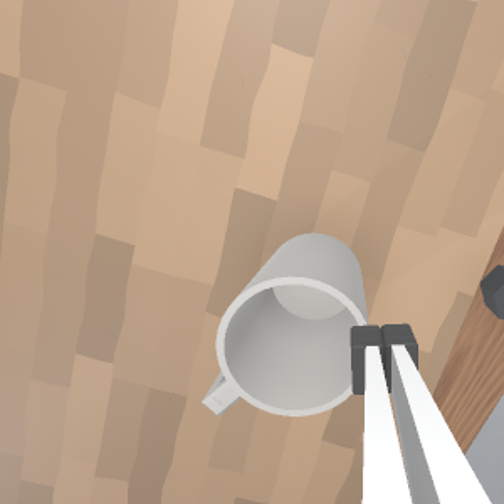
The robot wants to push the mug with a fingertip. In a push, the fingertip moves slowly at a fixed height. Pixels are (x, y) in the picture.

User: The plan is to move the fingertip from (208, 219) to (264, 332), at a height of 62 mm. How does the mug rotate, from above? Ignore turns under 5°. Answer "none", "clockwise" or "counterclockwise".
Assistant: counterclockwise
